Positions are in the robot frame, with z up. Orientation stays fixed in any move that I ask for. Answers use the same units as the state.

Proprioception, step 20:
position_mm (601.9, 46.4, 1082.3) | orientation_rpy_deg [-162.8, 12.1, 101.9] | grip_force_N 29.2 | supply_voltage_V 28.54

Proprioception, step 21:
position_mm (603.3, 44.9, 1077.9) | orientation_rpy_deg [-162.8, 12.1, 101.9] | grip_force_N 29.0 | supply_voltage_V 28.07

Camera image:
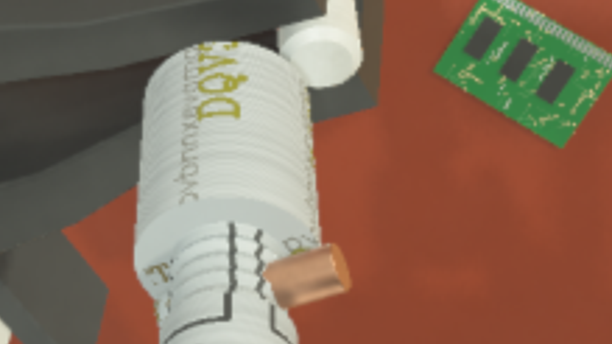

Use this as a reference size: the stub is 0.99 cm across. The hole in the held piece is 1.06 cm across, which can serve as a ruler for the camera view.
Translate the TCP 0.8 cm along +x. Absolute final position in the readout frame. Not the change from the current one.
(611.3, 44.9, 1077.9)

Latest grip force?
29.0 N
